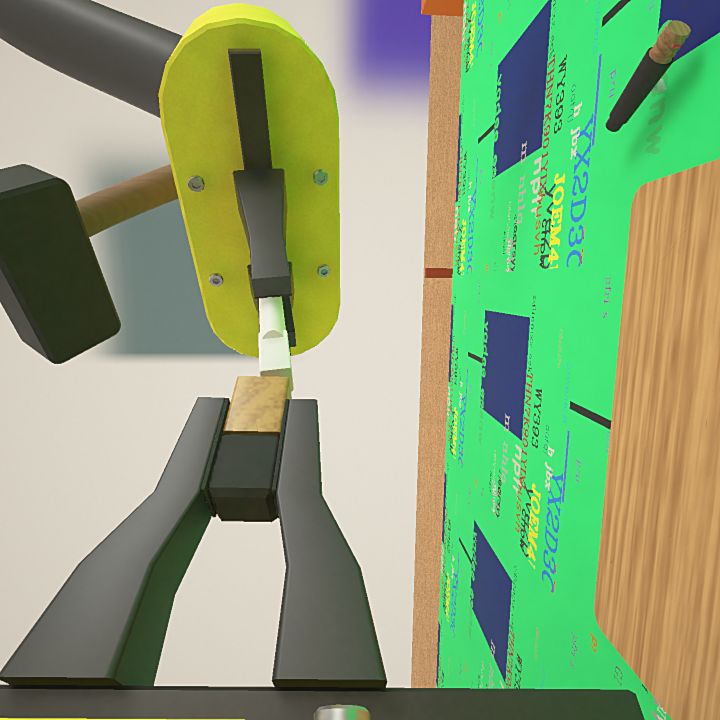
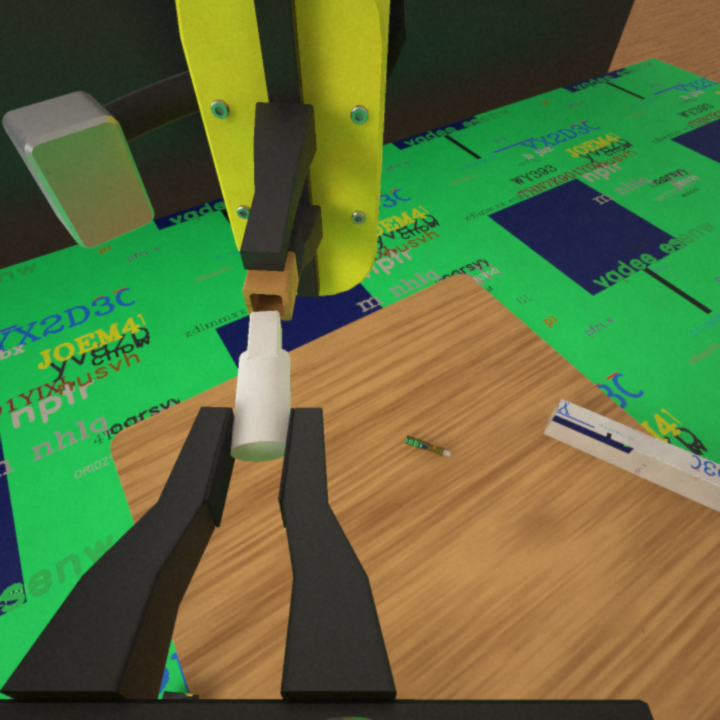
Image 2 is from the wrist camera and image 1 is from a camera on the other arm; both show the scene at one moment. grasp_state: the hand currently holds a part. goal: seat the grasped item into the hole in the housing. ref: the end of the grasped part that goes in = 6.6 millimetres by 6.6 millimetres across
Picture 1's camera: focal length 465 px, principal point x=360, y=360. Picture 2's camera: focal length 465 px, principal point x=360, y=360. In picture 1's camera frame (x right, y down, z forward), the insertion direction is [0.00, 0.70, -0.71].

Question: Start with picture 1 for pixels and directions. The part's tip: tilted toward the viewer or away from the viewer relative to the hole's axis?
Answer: Toward

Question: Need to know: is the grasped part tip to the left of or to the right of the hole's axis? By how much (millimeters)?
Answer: 1.8 mm right

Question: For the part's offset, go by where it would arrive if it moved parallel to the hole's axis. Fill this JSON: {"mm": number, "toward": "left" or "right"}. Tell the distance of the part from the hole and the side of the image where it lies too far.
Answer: {"mm": 1.8, "toward": "right"}

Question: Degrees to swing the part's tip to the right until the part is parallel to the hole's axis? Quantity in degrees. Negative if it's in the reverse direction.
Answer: -8

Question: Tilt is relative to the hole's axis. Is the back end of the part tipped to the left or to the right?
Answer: left
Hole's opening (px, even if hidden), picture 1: x=265, y=393
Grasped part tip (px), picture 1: x=277, y=381
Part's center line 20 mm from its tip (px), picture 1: x=273, y=332
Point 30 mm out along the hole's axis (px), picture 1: x=283, y=303
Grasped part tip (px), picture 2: x=266, y=321
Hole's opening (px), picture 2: x=267, y=305
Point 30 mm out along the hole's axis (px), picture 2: x=241, y=418
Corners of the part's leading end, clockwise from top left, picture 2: x=250, y=311, x=278, y=309, x=281, y=331, x=254, y=333
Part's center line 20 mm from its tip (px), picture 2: x=263, y=383
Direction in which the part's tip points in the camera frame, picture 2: [-0.12, -0.69, 0.71]
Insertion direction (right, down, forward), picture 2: [0.06, -0.82, 0.57]
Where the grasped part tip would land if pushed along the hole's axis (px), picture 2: x=268, y=310
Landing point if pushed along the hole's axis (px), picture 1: x=274, y=394

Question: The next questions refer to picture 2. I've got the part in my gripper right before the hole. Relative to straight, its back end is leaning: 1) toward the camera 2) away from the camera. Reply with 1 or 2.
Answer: 1

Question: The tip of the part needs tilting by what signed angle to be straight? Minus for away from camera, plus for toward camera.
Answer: +14°

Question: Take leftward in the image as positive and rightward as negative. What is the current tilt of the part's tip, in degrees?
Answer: 7°

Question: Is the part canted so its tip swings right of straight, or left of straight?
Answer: Left
